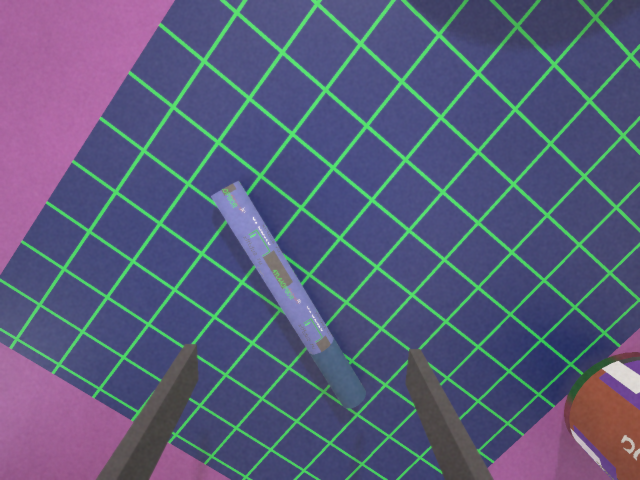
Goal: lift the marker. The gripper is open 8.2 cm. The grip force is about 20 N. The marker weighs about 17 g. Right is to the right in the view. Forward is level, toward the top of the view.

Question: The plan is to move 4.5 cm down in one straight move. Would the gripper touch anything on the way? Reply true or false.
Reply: false

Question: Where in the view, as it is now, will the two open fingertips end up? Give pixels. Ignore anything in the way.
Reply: (225, 310) and (383, 314)
